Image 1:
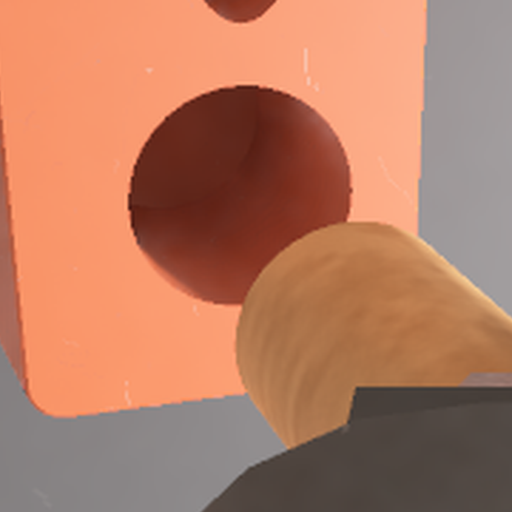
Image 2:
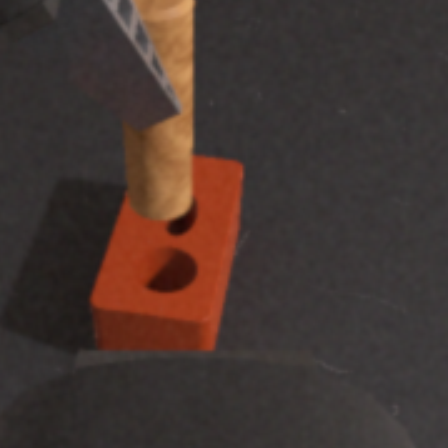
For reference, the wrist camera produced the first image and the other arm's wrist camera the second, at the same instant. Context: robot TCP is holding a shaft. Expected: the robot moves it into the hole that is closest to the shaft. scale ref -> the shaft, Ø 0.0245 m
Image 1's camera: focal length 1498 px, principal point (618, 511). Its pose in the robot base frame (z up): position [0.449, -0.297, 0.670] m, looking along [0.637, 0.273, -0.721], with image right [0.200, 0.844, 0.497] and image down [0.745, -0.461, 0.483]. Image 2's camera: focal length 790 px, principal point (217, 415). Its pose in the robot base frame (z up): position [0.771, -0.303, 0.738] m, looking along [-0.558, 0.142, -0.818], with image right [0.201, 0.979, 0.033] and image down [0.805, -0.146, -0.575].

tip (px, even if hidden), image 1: (343, 326)
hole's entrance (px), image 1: (244, 199)
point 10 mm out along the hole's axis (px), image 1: (271, 227)
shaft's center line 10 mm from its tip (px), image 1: (380, 365)
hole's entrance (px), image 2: (165, 269)
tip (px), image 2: (160, 203)
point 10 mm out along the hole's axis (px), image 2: (165, 251)
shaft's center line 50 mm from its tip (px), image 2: (156, 85)
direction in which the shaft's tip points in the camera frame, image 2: [-0.03, 0.57, 0.82]
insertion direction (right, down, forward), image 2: [-0.03, 0.57, 0.82]
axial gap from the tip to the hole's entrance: 36.4 mm
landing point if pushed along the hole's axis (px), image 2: (162, 270)
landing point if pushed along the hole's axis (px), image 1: (234, 209)
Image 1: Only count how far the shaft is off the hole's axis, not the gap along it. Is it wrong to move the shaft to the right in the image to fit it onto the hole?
No
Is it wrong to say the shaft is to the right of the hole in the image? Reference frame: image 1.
Yes
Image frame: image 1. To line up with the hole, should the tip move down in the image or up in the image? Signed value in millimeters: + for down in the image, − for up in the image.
-1.0
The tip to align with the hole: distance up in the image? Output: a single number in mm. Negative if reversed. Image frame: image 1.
1.0
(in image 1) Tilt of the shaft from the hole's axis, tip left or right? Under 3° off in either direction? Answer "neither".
neither
